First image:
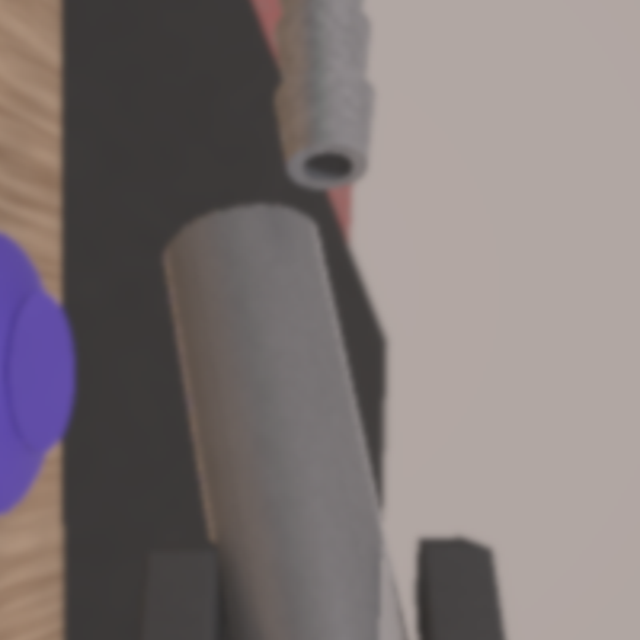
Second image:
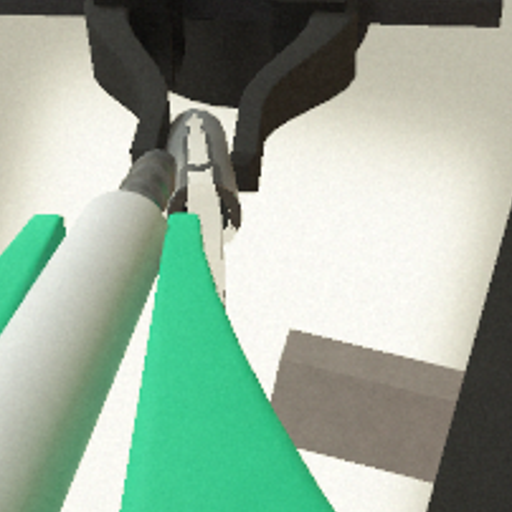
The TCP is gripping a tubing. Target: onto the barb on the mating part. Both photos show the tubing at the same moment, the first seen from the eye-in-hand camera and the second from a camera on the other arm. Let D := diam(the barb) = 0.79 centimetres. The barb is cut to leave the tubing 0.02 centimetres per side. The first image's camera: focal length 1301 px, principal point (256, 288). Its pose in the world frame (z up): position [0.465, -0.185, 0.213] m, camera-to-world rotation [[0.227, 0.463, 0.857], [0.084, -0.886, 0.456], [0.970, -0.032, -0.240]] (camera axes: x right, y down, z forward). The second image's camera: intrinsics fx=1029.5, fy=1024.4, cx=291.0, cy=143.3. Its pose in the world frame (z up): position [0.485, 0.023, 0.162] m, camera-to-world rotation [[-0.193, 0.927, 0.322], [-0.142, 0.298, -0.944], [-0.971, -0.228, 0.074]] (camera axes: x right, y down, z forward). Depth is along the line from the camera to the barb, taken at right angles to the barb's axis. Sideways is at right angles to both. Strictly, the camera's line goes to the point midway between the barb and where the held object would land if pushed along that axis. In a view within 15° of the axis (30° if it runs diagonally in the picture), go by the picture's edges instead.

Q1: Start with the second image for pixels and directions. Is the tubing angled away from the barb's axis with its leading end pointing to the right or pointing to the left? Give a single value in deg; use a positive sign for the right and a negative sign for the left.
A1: 8
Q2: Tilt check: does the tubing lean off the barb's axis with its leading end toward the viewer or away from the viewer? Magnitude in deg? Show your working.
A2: Leading end at (204, 217)
30 mm back along its center line: (199, 164)
If it were straight, that would be at (225, 157)
The difference has a component of 15.2 px away from the viewer
At about 4.81 px/mm, that's 15.2 / 4.81 = 3.2 mm
Its tail end leans asin(3.2 / 30) = 6° that way, so its leading end points toward the viewer
Final answer: toward, 6°
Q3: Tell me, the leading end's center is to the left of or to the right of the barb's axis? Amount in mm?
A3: right, 10.1 mm
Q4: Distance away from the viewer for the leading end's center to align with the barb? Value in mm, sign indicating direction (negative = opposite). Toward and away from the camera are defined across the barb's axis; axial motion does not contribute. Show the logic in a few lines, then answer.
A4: The second image: leading end at (204, 217), barb at (158, 167)
The first image: leading end at (240, 243), barb at (327, 167)
Let g be the gap along the axis, d the offset away from the second image's camera, and s the offset to the right in the second image
s ≈ 10.1 mm
In the second image it looks -4.0 mm out along the axis: 0.38 g - 0.92 d + 0.07 s = -4.0
In the first image it looks 6.0 mm out along the axis: 0.83 g + 0.52 d + 0.2 s = 6.0
Solving: g = 1.3 mm, d = 5.6 mm
Final answer: -5.6
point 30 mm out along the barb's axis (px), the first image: (340, 553)
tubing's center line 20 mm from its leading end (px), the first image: (285, 474)
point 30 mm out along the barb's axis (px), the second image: (186, 113)
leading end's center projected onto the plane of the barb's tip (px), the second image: (203, 219)
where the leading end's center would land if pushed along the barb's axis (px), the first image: (240, 231)
